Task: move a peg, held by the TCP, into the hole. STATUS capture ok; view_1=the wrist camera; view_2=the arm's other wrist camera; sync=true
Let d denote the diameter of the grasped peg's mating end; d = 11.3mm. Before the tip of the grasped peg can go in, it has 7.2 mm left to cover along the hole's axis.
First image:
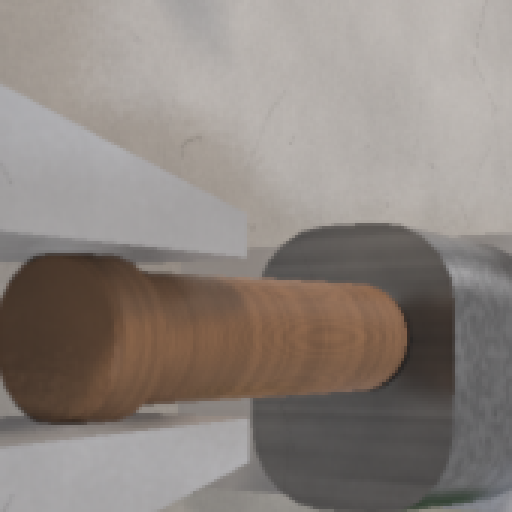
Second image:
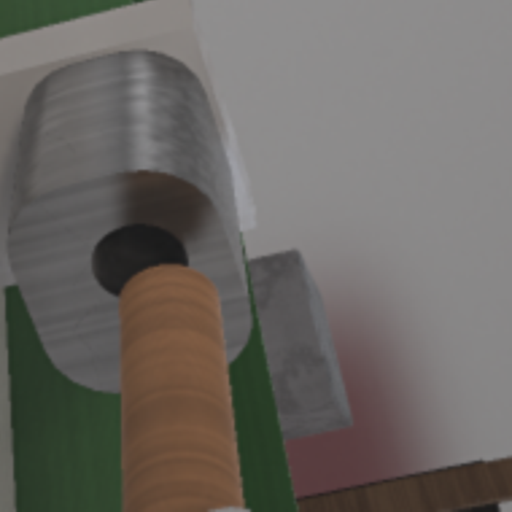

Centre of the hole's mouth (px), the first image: (363, 340)
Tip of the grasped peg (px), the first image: (358, 337)
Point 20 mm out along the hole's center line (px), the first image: (265, 332)
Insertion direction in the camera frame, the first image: [0.64, 0.04, 0.77]
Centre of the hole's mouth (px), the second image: (139, 263)
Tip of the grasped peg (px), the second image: (169, 303)
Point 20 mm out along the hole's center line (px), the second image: (143, 407)
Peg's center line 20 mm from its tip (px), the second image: (180, 469)
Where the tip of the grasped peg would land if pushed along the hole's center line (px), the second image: (166, 256)
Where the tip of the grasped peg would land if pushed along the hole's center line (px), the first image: (390, 339)
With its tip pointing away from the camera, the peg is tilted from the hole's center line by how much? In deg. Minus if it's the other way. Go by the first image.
0
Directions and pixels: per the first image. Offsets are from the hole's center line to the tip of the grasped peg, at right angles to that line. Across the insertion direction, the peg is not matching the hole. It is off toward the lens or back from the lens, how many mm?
Toward the lens, 3 mm.
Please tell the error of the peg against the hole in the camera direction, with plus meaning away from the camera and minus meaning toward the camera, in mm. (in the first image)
-3 mm
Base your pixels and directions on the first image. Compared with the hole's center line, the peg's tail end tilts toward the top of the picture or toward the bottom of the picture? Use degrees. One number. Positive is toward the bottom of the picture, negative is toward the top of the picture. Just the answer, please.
+2
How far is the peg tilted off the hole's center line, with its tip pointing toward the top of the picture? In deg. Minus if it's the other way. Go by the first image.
+2
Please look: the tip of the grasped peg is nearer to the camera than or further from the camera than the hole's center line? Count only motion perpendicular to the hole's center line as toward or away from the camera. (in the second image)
Nearer
